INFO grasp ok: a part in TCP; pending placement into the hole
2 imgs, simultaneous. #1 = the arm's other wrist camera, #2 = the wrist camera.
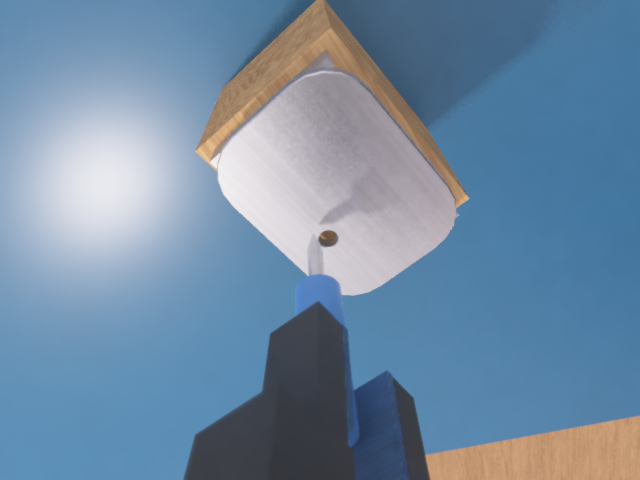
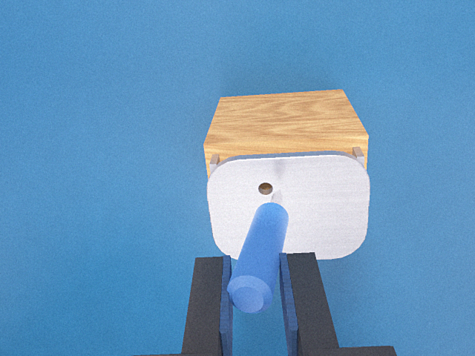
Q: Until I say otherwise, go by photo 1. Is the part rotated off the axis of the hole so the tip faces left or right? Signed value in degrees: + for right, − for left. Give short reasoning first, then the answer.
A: Tip at (313, 235)
20 mm back along its center line: (317, 281)
If it were straight, that would be at (315, 272)
The difference has a component of 1.0 px right
At about 3.74 px/mm, that's 1.0 / 3.74 = 0.3 mm
Its back end leans asin(0.3 / 20) = 1° that way, so its tip points left
Answer: -1
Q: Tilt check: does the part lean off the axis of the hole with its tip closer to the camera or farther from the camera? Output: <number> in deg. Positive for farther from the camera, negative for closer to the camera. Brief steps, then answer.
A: If it were straight, the part would be seen about 30° from end-on
It's seen about 39° from end-on
Its back end leans 39 - 30 = 9° farther from the camera, so its tip points closer to the camera
Answer: -9
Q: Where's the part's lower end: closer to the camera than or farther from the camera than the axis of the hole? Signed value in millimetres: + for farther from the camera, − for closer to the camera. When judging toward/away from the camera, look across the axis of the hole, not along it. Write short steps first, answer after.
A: Photo 1: tip at (313, 235), hole at (328, 239)
Photo 2: tip at (279, 190), hole at (265, 189)
Let g be the gap along the axis, d the offset away from photo 1's camera, and s the offset to the right in photo 1
s ≈ -4.4 mm
In photo 1 it looks -1.7 mm out along the axis: 0.51 g + 0.86 d + 0.02 s = -1.7
In photo 2 it looks 0.3 mm out along the axis: 0.49 g - 0.47 d + 0.73 s = 0.3
Solving: g = 3.4 mm, d = -3.9 mm
Answer: -3.9
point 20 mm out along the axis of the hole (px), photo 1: (332, 276)
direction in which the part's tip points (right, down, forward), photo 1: [-0.06, -0.64, 0.77]
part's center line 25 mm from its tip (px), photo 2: (271, 219)
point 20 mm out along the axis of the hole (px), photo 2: (265, 215)
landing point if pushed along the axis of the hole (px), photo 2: (279, 186)
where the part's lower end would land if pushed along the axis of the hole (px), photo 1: (313, 229)
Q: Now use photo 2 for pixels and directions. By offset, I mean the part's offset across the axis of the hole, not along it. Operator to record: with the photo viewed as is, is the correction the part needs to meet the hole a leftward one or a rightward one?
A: Leftward
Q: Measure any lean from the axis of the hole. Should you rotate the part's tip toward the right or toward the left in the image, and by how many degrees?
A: Toward the left, 8°
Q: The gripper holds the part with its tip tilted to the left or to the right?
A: The tip is tilted to the right.
